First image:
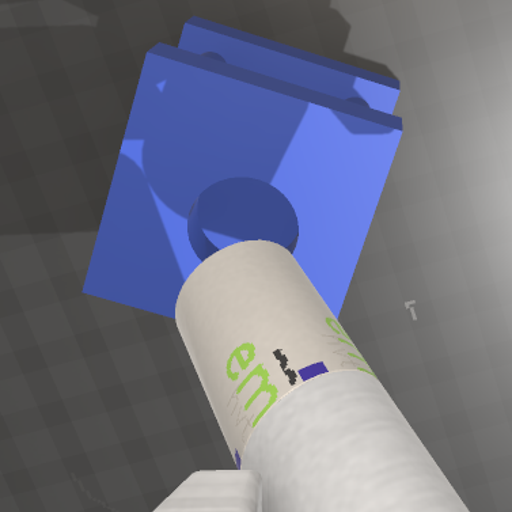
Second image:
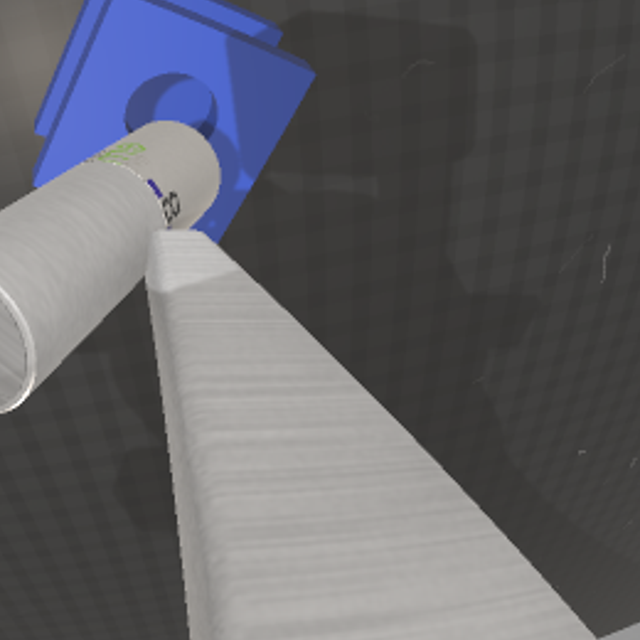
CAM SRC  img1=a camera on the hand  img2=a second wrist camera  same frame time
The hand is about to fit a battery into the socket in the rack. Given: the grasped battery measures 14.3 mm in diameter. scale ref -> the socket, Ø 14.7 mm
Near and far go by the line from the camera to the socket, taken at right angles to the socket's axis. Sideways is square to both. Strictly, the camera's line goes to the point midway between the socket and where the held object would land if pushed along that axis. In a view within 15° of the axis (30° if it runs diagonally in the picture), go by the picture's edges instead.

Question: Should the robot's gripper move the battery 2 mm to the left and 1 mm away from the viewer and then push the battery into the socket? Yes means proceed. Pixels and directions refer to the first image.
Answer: No. Tilt the battery's rear end 30.7 degrees to the left, pivoting on its tip. Then make that move, and slide it straight in.
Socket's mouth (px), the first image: (243, 229)
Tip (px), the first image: (238, 294)
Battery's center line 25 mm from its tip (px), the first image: (336, 470)
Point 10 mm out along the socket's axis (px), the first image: (228, 267)
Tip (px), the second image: (170, 171)
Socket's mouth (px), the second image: (171, 116)
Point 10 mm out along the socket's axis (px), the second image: (181, 146)
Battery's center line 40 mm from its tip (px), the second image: (19, 291)
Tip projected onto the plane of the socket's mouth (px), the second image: (155, 117)
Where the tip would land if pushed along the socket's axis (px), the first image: (261, 226)

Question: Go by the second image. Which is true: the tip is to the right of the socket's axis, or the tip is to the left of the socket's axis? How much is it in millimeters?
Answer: Left, 2 mm

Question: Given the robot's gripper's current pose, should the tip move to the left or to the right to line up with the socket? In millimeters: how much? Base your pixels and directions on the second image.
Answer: Right, 2 mm
